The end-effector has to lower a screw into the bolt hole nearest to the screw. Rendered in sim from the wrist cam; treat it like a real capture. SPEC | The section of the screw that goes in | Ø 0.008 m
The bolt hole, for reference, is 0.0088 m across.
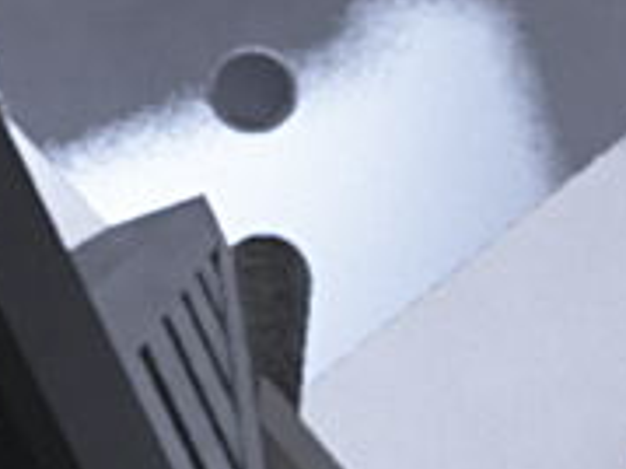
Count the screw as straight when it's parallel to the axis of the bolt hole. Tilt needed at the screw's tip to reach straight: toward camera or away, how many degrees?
Toward, 10°

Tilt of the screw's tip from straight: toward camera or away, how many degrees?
Away, 10°

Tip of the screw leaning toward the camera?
No

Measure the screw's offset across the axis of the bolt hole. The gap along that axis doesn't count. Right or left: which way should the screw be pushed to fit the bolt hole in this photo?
It should be pushed to the left.

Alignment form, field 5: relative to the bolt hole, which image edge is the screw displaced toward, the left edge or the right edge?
Right edge

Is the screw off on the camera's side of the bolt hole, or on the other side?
the other side

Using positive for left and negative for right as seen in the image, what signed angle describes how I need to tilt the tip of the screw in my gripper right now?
4°

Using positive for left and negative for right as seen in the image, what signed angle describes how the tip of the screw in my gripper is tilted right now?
-4°

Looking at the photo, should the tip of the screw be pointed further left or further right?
It should be pointed further left.
